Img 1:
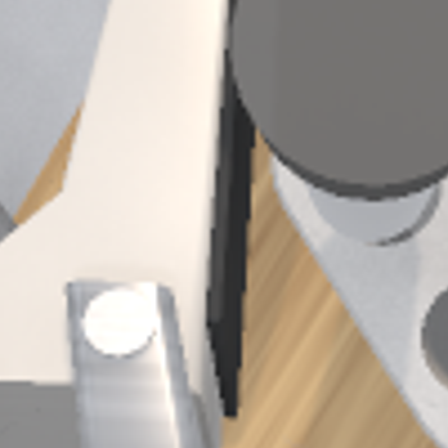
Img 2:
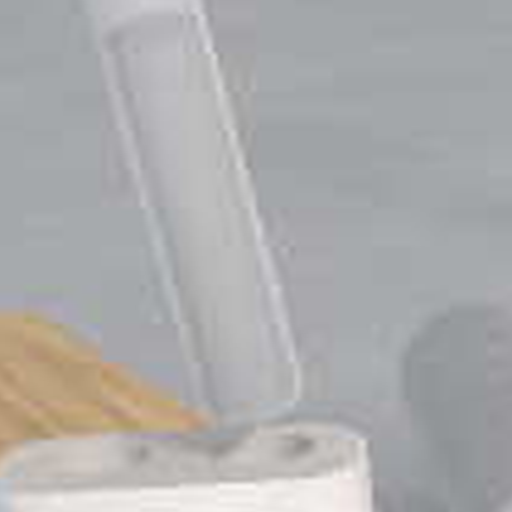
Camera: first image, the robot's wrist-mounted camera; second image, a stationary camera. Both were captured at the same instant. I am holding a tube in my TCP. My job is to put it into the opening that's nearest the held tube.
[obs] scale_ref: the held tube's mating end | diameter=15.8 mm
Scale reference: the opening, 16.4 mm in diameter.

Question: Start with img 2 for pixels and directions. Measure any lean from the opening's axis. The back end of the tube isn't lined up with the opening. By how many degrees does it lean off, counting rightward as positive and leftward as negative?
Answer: -9°
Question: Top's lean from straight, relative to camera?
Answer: 11° toward the camera.
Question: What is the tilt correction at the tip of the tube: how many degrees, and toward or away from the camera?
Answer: 11° toward the camera
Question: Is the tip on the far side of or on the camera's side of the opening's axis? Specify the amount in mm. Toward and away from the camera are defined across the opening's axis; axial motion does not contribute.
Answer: 0.1 mm to the far side
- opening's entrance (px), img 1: (382, 185)
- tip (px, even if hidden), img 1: (369, 181)
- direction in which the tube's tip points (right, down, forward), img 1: [0.03, 0.22, 0.97]
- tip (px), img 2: (255, 404)
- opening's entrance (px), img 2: (260, 448)
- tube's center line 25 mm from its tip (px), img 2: (214, 257)
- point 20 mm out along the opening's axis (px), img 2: (246, 320)
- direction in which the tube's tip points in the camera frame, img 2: [0.16, 0.78, 0.61]
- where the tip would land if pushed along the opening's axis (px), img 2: (259, 447)
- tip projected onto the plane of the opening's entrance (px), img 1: (382, 186)
